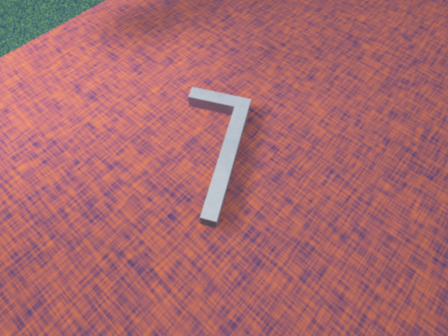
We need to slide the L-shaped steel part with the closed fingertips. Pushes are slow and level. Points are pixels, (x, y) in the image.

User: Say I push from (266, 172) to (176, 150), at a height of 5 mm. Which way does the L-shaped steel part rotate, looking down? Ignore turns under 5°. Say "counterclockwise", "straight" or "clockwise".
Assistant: clockwise

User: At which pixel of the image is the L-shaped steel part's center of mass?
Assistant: (223, 140)

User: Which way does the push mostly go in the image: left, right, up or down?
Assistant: left
